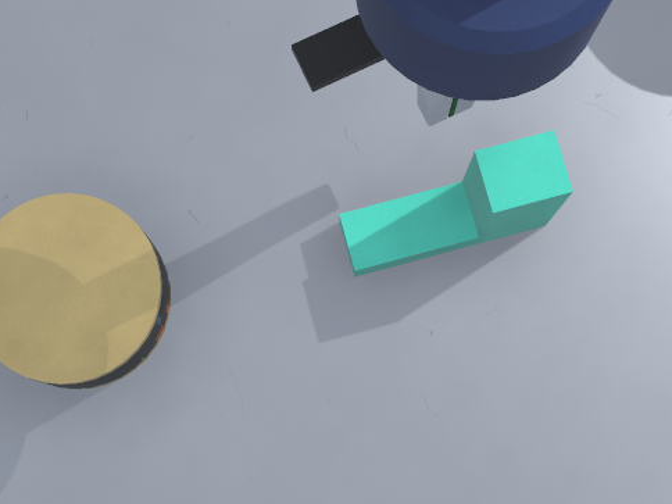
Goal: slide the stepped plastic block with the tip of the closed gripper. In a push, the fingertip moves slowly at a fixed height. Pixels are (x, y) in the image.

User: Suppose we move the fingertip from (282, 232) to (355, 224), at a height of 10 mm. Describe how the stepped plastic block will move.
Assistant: It slides along with almost no turn.
